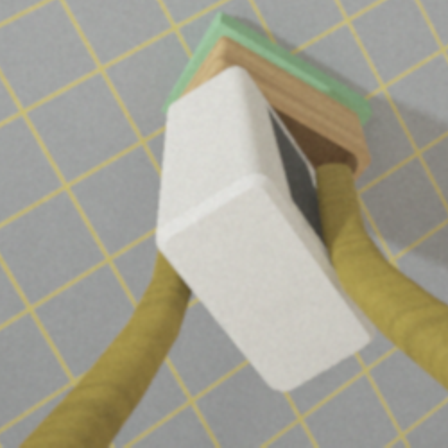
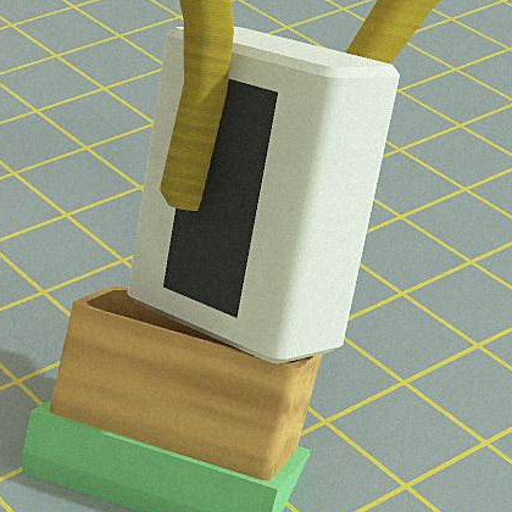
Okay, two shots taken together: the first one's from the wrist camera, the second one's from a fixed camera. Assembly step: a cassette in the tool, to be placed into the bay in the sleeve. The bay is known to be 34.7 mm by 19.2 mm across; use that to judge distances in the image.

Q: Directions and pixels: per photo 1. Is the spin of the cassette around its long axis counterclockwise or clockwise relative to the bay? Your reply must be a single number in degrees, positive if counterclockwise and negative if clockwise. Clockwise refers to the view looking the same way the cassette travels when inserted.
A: -25.2

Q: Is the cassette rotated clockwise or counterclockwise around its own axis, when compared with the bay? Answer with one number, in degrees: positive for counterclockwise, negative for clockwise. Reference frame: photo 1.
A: -25.2

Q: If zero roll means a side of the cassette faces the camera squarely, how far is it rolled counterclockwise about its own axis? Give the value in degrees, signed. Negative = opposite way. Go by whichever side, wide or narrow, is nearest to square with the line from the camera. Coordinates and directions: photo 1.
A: 23.7

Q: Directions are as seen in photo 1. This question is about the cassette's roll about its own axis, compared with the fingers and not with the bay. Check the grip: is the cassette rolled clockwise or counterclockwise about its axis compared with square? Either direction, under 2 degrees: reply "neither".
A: counterclockwise

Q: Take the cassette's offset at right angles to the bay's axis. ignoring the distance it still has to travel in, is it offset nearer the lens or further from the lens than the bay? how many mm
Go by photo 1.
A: nearer the lens, 2.1 mm

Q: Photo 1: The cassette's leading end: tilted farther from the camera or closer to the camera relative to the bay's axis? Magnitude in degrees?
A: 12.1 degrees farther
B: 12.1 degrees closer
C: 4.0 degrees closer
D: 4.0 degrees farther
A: D

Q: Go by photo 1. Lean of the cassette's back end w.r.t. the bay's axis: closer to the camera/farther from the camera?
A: closer

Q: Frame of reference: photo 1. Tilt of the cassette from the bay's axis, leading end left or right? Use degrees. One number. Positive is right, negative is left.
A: -5.3

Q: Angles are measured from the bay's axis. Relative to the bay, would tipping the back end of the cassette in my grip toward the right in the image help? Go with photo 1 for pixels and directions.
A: No
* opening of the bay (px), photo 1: (268, 154)
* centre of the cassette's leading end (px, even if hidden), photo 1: (246, 147)
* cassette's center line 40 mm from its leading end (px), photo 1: (268, 274)
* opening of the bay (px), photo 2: (200, 324)
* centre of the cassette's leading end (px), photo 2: (231, 325)
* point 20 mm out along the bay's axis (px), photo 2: (229, 202)
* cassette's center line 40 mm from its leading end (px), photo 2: (276, 73)
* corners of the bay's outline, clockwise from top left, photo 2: (80, 303), (119, 287), (316, 344), (291, 365)
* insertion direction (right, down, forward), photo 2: [-0.20, 0.94, 0.28]
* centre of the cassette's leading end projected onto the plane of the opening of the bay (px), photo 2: (229, 331)
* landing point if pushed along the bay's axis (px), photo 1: (246, 144)

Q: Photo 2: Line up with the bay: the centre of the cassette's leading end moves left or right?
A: left

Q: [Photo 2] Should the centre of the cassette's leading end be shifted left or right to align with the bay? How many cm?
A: left, 0.48 cm
